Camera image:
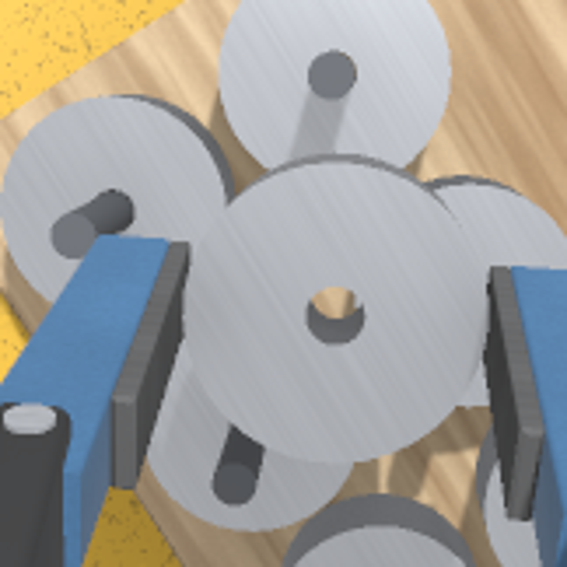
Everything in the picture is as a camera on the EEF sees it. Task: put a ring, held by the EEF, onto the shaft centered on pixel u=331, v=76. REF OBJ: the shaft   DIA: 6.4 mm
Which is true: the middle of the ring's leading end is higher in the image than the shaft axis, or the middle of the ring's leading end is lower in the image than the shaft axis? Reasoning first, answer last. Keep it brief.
Leading end at x=337, y=291, shaft at x=331, y=76
Gap along the axis ≈ 7.9 mm
Pushed straight on, it lands at x=337, y=282
Its miss has a component of 206.2 px down in the image
Scale that way ≈ 7.34 px/mm
Offset = 206.2 / 7.34 = 28.1 mm
So: Lower
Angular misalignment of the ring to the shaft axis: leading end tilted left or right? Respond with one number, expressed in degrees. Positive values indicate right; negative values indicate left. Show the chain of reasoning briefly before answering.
Leading end at x=337, y=291
10 mm back along its center line: x=336, y=305
If it were straight, that would be at x=336, y=305
The difference has a component of 0.1 px left
At about 7.97 px/mm, that's 0.1 / 7.97 = 0.0 mm
Its back end leans asin(0.0 / 10) = 0° that way
So: 0
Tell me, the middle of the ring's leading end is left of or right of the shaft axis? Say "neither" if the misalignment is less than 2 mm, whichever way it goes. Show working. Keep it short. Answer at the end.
Leading end at x=337, y=291, shaft at x=331, y=76
Gap along the axis ≈ 7.9 mm
Pushed straight on, it lands at x=337, y=282
Its miss has a component of 7.1 px right
Scale that way ≈ 7.33 px/mm
Offset = 7.1 / 7.33 = 1.0 mm
So: neither
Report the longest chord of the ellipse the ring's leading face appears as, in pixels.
276 px
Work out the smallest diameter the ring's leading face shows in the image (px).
270 px
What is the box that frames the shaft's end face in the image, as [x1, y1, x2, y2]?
[307, 52, 354, 100]
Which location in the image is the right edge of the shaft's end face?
x=354, y=76
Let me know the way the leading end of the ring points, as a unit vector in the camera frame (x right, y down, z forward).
[0.02, -0.19, 0.98]
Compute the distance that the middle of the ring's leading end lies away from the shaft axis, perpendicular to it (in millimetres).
28.1 mm
